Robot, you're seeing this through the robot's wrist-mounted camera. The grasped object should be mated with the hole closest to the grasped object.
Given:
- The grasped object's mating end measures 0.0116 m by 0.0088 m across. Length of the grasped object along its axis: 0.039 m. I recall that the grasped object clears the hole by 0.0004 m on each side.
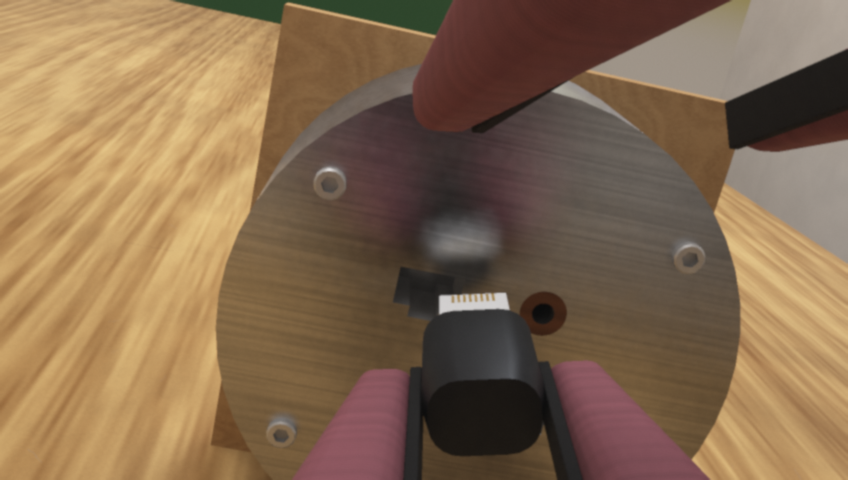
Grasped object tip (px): (473, 311)
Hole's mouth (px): (428, 290)
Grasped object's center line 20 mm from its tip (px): (478, 358)
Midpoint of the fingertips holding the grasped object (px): (480, 383)
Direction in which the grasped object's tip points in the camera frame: [0.01, -0.29, 0.96]
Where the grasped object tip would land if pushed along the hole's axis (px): (469, 289)

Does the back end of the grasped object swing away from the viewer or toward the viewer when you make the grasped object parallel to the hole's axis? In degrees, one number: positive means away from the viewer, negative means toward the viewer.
1

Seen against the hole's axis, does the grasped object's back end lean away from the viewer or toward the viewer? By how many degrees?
Toward, 1°

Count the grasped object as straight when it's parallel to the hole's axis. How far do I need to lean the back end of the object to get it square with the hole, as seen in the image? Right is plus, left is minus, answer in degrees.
2°

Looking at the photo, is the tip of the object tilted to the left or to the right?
To the right.

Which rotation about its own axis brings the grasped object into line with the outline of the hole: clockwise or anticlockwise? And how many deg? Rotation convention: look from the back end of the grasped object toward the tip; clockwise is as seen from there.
Clockwise, 15°

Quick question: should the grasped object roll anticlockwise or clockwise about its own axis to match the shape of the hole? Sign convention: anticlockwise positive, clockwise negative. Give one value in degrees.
-15
